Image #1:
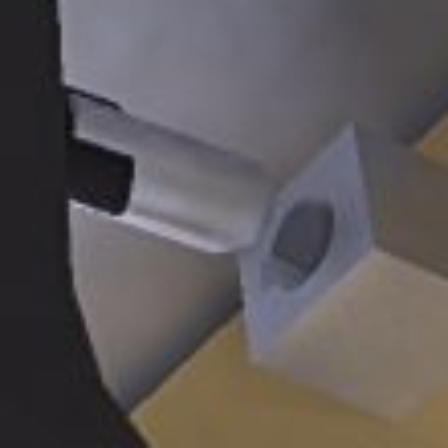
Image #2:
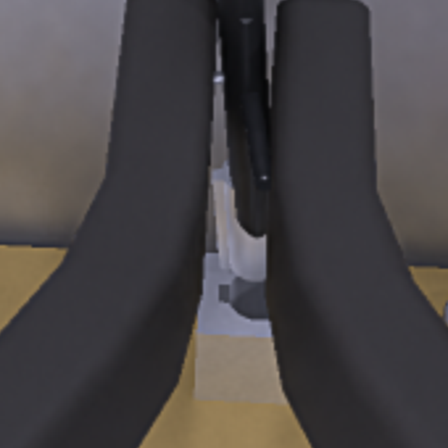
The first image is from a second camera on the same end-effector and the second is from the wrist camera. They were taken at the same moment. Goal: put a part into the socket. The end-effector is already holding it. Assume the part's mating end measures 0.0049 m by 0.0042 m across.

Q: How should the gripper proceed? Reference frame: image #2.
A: Tilt the part's back end 5.1 deg right, pivoting on its leading end. Twist it 8.4 deg clockwise, as seen from its back end. Shift the part 1 mm to the near side. Then slide it straight in.
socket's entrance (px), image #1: (301, 241)
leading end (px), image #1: (257, 208)
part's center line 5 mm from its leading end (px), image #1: (162, 175)
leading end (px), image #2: (256, 264)
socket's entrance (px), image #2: (258, 295)
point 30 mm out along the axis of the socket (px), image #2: (282, 6)
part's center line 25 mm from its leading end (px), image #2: (241, 22)
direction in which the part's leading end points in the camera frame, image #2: [0.05, 0.75, 0.66]
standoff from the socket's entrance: 2 mm
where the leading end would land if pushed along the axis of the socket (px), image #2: (254, 282)
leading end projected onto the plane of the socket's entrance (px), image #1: (294, 225)
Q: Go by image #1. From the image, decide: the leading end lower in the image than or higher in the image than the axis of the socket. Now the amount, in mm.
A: higher, 1 mm
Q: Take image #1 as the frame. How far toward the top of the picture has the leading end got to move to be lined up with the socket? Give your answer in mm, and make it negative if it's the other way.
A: -1
